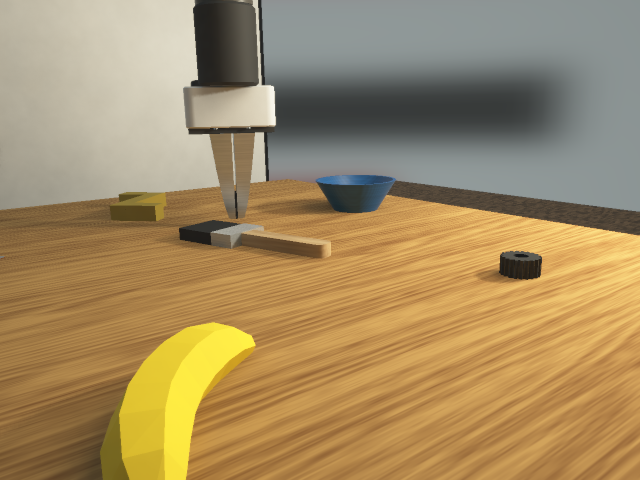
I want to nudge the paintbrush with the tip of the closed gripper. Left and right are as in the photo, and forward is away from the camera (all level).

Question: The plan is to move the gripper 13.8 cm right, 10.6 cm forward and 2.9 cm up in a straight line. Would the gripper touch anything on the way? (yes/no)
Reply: yes
